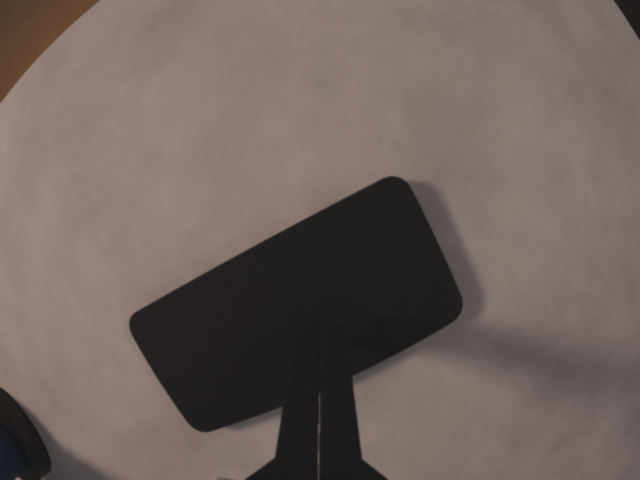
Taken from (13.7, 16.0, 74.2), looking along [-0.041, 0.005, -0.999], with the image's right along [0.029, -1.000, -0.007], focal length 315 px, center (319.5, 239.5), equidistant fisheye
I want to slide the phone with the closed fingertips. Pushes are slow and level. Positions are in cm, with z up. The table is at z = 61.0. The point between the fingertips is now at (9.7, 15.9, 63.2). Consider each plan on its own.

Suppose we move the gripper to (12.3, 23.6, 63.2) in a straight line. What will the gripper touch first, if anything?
Nothing

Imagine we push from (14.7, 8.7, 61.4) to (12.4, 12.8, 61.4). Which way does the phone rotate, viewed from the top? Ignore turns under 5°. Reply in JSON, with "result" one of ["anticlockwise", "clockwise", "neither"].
{"result": "neither"}

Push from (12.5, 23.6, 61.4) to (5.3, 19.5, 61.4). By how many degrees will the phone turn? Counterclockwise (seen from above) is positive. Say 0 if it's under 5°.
44

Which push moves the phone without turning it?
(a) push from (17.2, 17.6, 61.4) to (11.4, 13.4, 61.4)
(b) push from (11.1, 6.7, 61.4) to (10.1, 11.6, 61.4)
(b)

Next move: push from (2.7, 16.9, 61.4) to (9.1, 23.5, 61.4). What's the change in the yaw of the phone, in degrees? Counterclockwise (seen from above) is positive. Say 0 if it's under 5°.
-40

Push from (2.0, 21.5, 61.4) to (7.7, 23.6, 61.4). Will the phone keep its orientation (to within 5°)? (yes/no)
no
